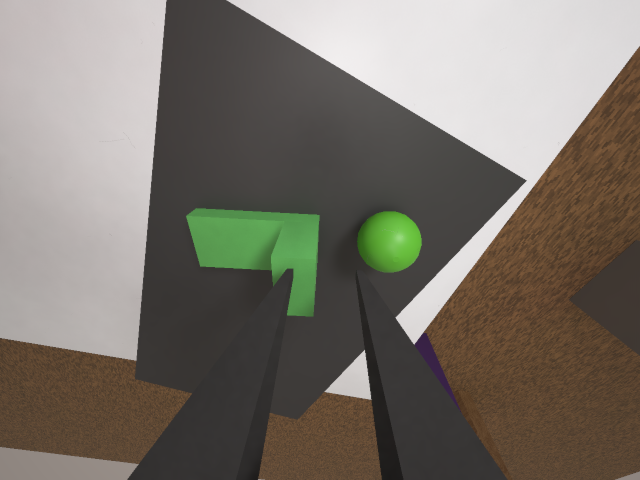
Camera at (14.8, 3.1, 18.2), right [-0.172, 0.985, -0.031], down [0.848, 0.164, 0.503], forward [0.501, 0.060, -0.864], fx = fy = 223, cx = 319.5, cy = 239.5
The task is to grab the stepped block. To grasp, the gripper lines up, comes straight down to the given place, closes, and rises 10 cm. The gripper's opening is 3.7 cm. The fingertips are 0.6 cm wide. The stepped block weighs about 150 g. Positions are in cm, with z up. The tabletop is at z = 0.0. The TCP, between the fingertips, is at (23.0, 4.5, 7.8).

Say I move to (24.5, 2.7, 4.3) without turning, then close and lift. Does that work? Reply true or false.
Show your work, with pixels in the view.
Open fingertips: (273, 255) and (322, 256)
Their height above the table: 4.3 cm
Way in: clear.
The fingers overlap it by 2.5 cm from their tips.
Width at the pads: 2.8 cm
Once gripped, the pads press on it head-on.
Weight: about 150 g
Center of mass: (274, 251), 2.6 cm horizontally from the middle of where it's gripped
The pads can hold that.
Answer: true

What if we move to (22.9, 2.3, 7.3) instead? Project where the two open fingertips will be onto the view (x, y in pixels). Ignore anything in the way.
(259, 261) and (320, 262)

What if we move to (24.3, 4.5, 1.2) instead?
(301, 236) and (343, 237)
